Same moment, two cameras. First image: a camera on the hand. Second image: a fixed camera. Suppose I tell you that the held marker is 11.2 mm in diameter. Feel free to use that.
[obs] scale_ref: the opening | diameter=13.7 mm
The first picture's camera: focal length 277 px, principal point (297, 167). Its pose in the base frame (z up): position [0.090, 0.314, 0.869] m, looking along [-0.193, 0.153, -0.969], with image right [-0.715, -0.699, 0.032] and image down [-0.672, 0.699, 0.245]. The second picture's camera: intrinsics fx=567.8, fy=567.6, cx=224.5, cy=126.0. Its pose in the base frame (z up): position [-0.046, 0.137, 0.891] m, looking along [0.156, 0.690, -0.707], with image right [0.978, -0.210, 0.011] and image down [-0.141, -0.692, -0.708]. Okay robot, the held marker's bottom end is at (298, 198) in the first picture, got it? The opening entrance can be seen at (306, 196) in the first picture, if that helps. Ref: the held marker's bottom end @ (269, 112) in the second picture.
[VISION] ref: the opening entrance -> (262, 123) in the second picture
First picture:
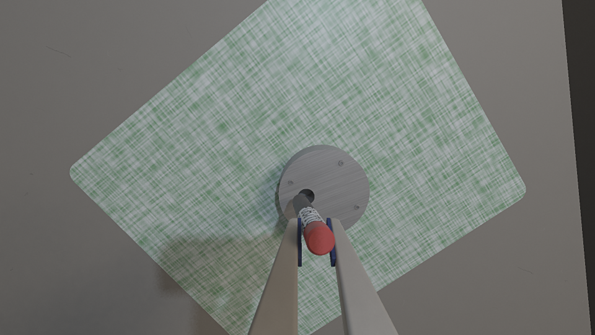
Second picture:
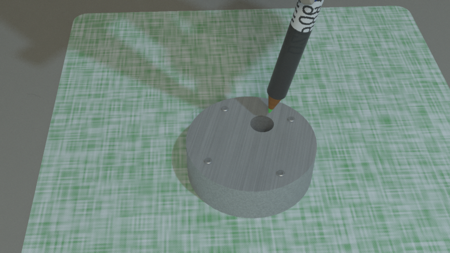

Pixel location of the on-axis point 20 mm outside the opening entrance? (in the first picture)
(307, 206)
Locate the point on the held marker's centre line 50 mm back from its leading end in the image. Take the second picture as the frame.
(291, 53)
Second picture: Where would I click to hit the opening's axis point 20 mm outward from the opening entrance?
(264, 98)
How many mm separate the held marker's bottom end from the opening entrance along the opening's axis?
4.3 mm
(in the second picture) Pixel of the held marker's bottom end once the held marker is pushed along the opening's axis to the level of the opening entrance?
(268, 117)
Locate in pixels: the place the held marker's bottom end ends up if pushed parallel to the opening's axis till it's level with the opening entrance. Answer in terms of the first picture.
(297, 196)
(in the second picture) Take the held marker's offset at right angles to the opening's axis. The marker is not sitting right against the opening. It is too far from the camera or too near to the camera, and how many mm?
Too far from the camera, by 5.7 mm.
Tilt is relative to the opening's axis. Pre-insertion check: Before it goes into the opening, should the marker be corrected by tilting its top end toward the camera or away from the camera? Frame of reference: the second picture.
Its top end should be tilted 8° away from the camera.
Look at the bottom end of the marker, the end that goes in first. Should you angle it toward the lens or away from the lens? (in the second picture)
toward
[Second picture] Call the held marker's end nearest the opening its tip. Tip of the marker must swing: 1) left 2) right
2
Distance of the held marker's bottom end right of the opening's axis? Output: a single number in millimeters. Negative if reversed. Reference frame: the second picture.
3.6
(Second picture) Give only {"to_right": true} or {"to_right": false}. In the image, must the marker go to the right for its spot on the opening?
{"to_right": false}
